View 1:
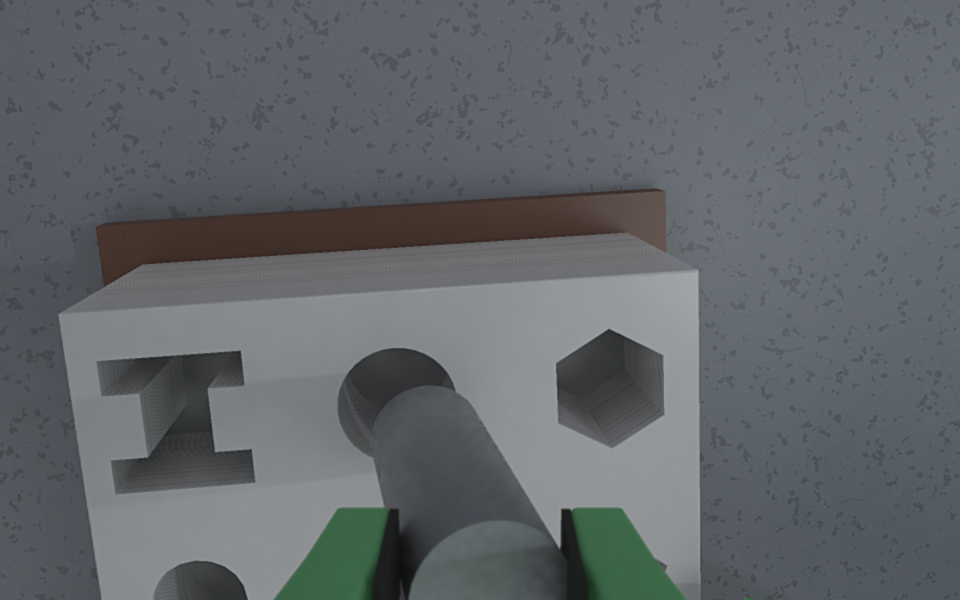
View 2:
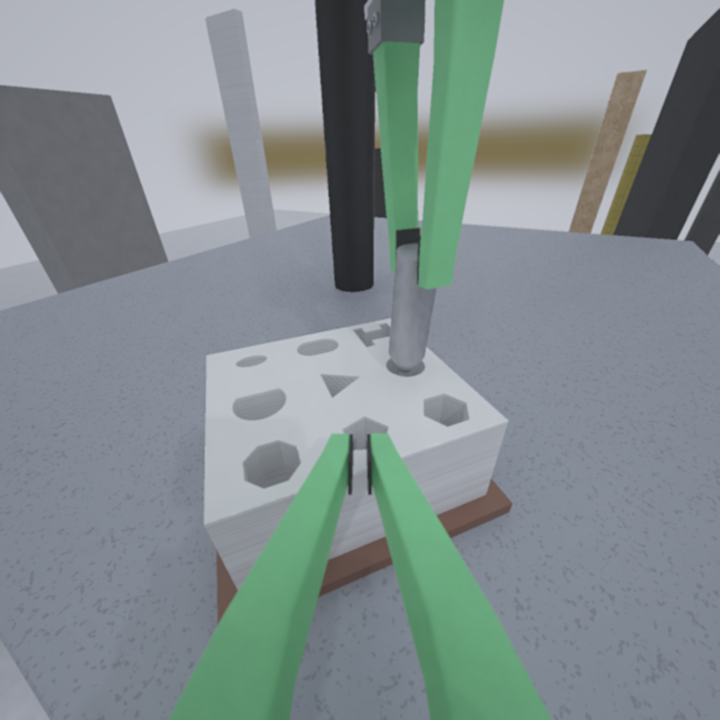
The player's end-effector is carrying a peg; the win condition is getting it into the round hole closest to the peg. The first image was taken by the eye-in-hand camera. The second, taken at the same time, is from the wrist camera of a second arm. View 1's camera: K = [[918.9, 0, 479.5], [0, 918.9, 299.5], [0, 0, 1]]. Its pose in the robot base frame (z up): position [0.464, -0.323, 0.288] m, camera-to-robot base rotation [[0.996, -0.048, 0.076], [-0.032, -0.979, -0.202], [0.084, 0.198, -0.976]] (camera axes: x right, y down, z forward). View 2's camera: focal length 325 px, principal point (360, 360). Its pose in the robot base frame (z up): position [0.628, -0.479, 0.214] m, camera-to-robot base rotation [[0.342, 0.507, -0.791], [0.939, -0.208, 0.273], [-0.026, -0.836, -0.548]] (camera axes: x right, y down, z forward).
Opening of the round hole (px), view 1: (397, 406)
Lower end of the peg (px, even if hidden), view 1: (418, 418)
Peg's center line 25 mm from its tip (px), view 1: (434, 457)
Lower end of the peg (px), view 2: (404, 368)
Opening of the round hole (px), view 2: (405, 365)
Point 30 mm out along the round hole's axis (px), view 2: (407, 327)
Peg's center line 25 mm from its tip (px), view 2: (408, 339)
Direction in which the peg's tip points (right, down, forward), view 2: [-0.01, 0.77, 0.63]
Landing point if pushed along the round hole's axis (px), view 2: (404, 369)
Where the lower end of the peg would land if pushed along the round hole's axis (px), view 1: (418, 417)
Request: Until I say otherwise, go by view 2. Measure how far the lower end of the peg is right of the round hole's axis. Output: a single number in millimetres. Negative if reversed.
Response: -0.4
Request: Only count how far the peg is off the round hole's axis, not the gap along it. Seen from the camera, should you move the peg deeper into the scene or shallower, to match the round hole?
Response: Deeper
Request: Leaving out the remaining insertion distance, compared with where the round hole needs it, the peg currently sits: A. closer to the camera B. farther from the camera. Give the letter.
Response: A
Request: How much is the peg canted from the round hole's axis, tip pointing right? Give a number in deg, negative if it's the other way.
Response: -3
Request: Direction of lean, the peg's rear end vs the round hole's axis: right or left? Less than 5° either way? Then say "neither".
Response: neither
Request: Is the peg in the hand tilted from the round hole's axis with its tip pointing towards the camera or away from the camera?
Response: Away
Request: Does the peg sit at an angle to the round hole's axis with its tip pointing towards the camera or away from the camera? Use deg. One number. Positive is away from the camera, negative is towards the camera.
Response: 6
